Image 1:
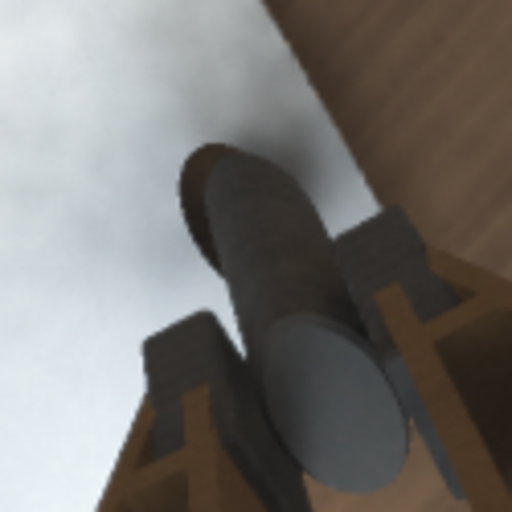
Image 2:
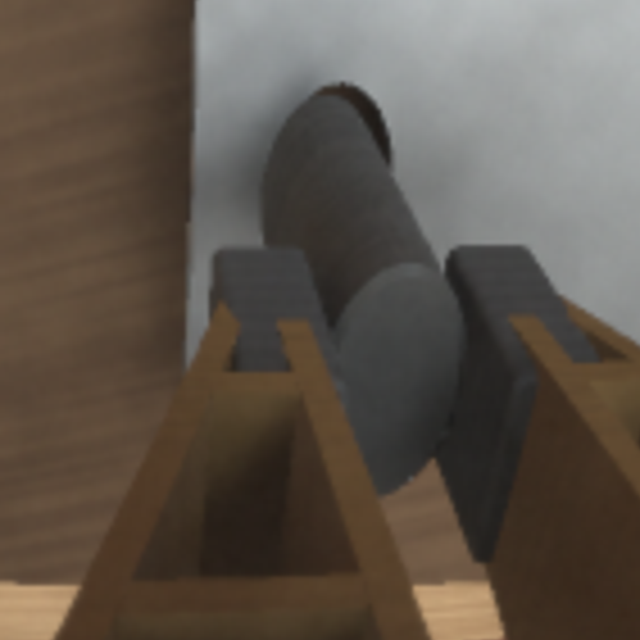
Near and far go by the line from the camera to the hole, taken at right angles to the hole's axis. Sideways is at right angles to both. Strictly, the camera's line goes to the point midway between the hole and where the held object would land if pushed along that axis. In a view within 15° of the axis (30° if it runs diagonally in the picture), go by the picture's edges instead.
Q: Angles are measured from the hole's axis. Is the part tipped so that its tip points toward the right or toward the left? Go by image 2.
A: Its tip points toward the left.
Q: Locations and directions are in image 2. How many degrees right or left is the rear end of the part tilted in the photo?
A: 4° right.
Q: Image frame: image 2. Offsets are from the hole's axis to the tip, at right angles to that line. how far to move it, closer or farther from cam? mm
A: farther, 1.1 mm
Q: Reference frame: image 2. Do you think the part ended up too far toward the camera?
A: Yes
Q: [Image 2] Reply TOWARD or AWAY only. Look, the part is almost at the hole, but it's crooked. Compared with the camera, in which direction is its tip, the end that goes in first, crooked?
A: AWAY
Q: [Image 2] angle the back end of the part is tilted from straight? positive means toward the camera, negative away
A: +2°
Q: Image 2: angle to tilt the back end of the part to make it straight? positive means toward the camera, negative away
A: -2°
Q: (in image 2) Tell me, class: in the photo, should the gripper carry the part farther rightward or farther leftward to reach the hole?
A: It should carry it farther rightward.
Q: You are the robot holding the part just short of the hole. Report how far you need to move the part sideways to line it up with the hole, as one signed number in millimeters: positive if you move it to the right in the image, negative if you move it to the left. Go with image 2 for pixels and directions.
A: +2.0 mm
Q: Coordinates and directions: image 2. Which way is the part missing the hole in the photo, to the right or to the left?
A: It's missing it to the left.
